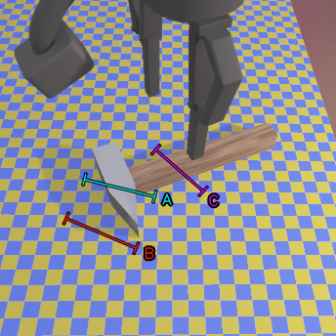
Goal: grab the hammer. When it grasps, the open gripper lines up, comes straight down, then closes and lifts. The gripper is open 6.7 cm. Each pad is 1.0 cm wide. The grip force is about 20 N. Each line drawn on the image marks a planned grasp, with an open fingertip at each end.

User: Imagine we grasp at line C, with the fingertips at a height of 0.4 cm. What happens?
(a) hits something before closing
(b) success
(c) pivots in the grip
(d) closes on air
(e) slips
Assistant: c
